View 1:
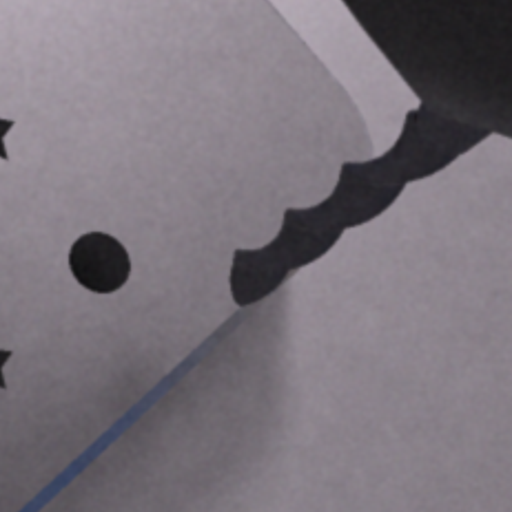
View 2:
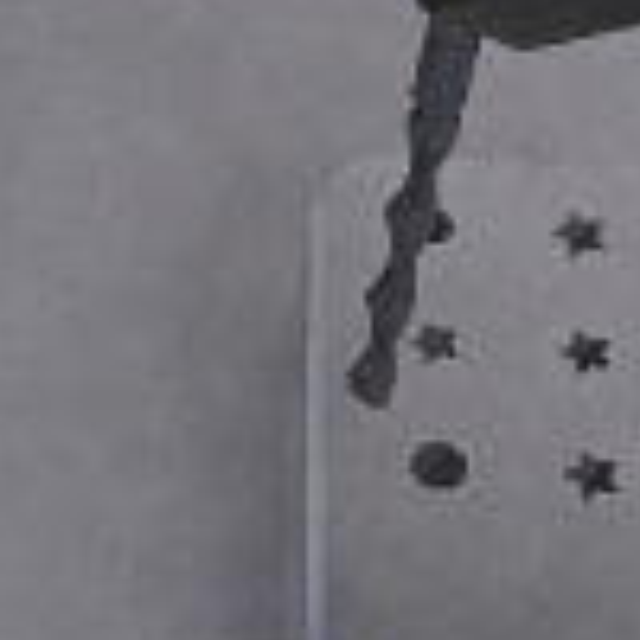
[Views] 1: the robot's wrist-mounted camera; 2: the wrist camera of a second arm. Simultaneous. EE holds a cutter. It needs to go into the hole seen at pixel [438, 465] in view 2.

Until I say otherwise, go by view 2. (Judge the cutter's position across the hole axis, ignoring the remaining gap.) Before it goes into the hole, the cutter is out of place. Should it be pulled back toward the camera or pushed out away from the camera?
Pushed out
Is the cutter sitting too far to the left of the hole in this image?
Yes
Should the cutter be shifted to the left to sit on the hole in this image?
No
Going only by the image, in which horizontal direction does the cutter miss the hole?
Leftward
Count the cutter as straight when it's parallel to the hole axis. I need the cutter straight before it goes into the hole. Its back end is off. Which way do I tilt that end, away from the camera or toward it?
Toward the camera.
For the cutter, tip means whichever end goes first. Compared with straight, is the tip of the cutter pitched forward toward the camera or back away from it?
The tip is pitched forward toward the camera.
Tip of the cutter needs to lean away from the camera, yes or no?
Yes
